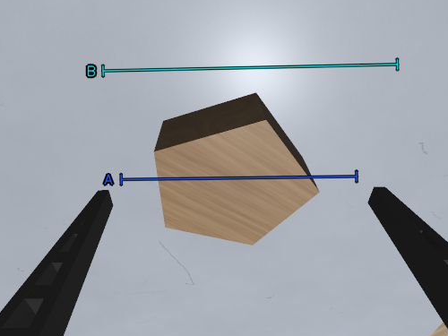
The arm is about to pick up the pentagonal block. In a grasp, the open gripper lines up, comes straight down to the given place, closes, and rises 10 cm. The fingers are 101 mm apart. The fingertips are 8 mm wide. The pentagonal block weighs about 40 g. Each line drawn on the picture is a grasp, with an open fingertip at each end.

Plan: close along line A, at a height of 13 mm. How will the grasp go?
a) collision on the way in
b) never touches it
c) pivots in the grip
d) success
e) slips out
d
